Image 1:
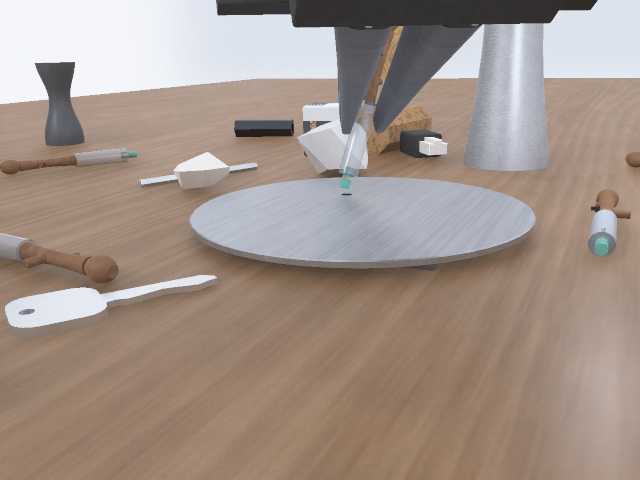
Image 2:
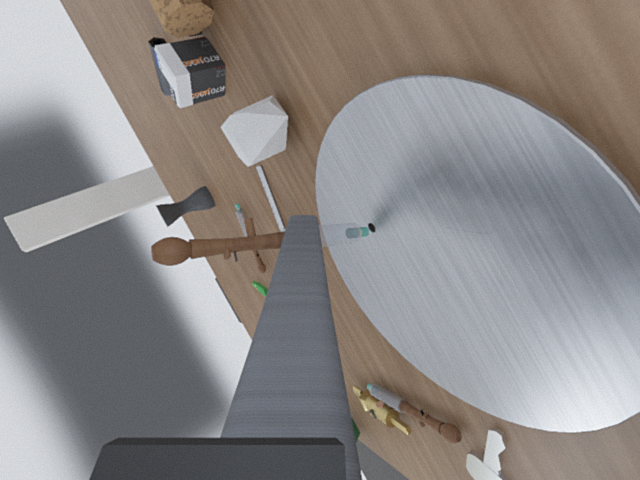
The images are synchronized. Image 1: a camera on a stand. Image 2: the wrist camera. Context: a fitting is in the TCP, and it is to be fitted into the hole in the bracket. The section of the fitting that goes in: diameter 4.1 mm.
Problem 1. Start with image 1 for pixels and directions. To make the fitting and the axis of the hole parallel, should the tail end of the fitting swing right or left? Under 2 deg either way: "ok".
Left
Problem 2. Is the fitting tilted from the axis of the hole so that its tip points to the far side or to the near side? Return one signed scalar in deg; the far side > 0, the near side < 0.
-15
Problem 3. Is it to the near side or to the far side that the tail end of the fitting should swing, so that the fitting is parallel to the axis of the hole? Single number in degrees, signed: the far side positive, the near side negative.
-15
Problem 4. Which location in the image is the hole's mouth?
(346, 194)
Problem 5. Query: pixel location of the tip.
(344, 188)
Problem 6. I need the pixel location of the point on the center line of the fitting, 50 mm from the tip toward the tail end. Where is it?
(375, 73)
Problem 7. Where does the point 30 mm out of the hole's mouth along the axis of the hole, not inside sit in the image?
(345, 123)
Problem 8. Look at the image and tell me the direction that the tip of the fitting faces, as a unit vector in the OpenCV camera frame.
[-0.26, 0.96, 0.04]
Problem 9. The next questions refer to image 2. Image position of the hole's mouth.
(371, 227)
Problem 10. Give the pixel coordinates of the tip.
(366, 231)
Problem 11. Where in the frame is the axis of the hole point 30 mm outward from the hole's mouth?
(313, 262)
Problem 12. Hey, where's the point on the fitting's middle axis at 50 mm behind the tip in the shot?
(249, 243)
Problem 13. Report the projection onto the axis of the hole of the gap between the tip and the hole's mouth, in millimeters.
2.7 mm
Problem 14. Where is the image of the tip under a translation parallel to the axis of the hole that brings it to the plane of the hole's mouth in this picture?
(370, 228)
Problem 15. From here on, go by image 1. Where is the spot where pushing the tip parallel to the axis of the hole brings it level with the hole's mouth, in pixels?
(344, 194)
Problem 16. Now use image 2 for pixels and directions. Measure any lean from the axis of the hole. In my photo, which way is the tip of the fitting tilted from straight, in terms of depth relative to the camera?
Away from the camera
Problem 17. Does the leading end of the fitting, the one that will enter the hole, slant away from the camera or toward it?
away
